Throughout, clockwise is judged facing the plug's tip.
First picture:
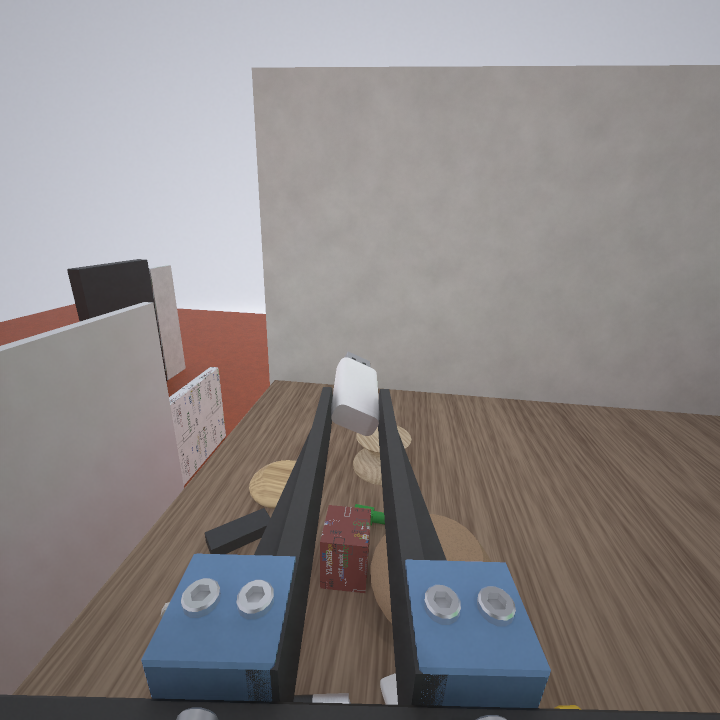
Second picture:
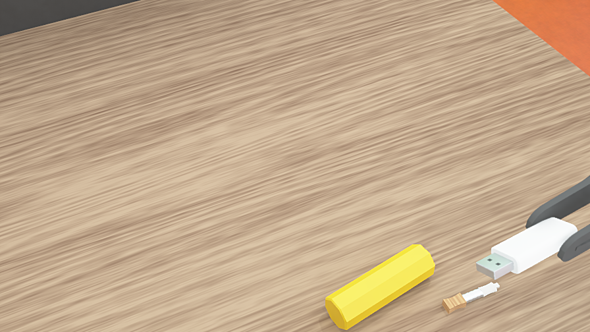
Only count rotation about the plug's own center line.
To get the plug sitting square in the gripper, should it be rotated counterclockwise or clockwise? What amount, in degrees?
25° clockwise
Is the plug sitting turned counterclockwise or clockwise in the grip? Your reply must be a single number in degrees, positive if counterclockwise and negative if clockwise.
25
